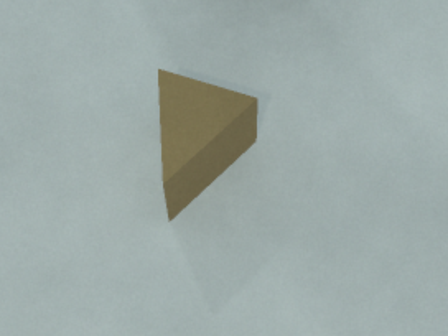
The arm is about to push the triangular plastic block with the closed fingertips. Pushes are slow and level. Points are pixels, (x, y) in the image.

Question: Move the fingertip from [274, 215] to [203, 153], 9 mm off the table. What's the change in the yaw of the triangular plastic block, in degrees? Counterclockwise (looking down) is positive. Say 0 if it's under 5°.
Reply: 0
